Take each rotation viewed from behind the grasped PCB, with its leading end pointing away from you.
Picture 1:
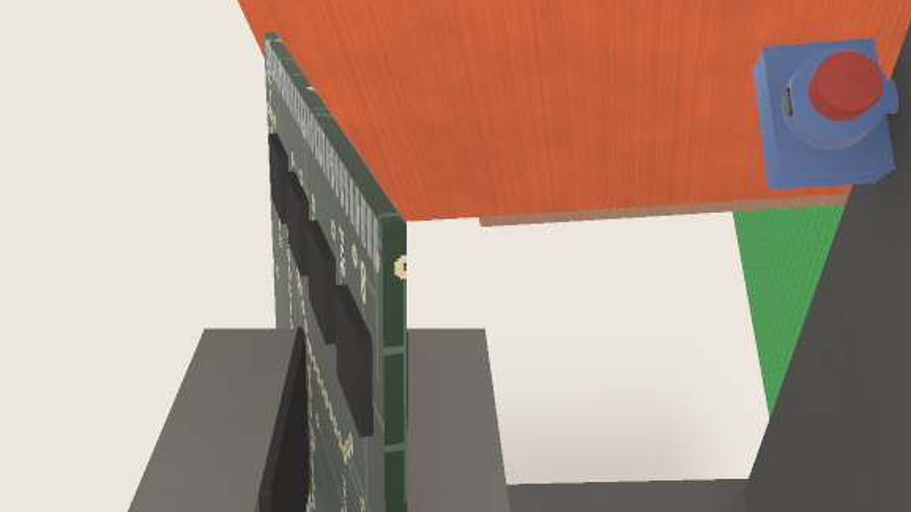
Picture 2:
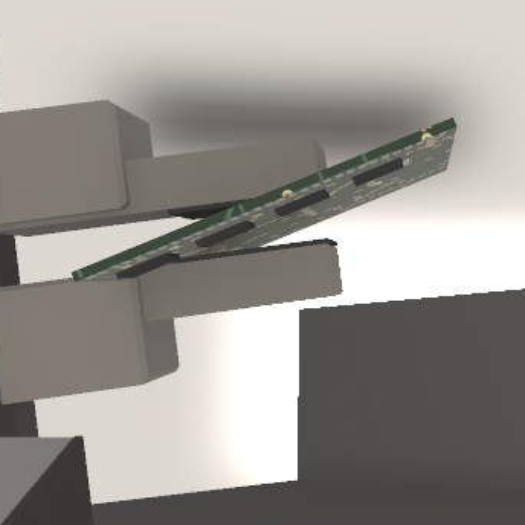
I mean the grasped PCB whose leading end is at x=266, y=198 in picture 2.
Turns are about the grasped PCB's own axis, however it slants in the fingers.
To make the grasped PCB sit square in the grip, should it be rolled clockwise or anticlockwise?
anticlockwise

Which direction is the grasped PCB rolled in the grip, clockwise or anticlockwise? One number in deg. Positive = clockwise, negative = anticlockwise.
15
